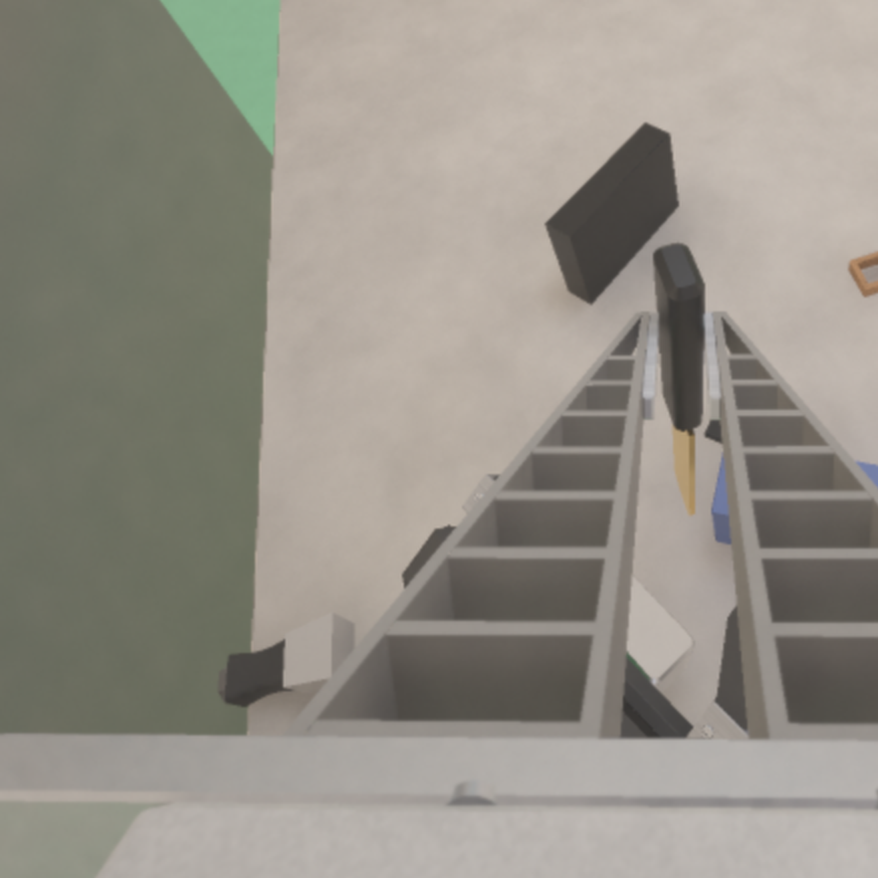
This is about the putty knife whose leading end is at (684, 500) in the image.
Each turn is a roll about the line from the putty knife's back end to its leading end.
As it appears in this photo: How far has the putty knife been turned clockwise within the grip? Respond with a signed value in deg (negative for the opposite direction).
-18
